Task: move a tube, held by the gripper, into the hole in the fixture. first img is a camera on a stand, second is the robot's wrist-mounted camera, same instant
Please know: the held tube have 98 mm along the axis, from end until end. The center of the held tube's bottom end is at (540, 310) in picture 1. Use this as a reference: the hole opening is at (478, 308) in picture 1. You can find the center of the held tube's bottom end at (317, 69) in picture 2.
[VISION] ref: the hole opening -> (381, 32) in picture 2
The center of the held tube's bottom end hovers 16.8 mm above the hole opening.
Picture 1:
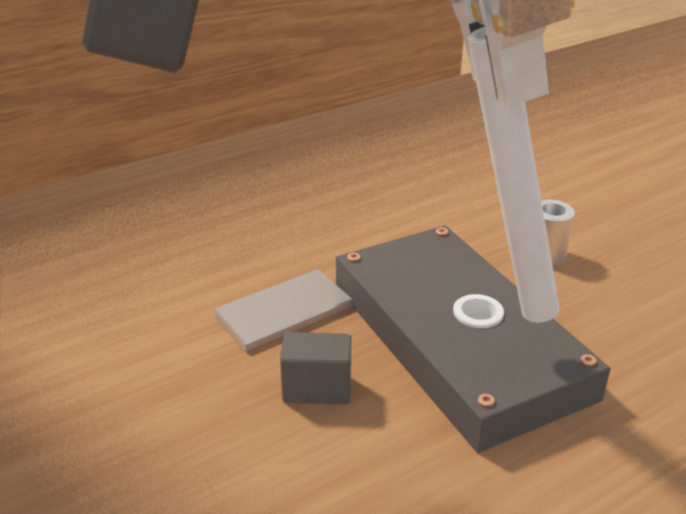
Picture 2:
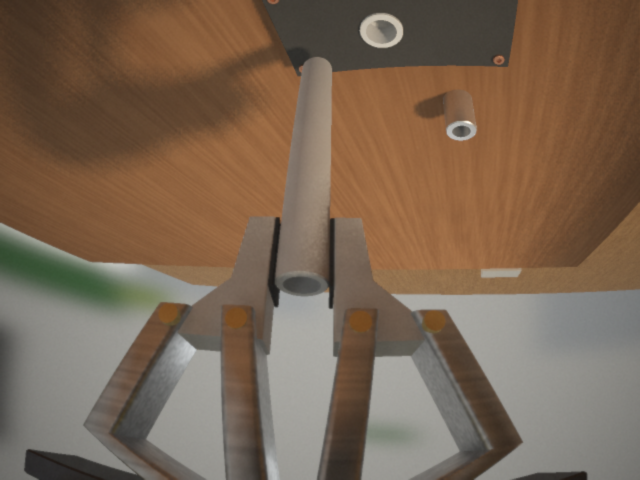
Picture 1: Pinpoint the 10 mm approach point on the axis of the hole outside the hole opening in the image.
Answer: (481, 287)

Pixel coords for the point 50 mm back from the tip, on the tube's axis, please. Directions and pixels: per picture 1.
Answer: (517, 182)

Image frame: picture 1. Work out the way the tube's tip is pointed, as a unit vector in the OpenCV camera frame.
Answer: [0.27, 0.82, 0.51]

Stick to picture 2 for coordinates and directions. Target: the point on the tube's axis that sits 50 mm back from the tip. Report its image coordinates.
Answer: (311, 144)

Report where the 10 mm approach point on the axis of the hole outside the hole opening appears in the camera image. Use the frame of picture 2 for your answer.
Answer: (381, 45)

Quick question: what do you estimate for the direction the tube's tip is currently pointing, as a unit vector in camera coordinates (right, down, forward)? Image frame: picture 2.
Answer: [0.01, -0.83, 0.56]

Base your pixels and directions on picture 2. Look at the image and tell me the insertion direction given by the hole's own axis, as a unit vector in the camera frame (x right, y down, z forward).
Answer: [0.11, -0.94, 0.33]

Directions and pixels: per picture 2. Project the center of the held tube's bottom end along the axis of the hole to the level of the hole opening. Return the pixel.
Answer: (322, 45)

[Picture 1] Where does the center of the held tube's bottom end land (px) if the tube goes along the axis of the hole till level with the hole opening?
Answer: (533, 348)

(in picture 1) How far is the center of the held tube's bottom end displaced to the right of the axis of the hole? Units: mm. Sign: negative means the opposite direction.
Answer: +21.2

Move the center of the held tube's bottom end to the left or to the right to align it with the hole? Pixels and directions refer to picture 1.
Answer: Left

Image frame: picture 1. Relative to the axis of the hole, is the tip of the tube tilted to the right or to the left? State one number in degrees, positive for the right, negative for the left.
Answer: +16

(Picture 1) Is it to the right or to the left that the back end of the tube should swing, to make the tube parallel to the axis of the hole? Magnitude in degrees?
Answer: Right, 16°

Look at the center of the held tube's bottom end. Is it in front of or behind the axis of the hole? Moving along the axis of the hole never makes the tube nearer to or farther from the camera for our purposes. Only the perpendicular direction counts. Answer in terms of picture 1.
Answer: In front

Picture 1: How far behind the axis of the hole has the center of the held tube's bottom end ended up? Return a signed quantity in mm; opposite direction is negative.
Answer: -17.5

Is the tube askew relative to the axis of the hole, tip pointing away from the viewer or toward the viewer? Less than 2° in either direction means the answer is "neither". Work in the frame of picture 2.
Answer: Away

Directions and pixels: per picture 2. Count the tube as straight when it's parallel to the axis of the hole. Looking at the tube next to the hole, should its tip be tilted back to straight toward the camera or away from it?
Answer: Its tip should be tilted back toward the camera.

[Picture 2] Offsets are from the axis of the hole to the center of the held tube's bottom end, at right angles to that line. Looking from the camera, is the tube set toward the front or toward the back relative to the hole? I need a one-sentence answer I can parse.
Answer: It is set toward the back.
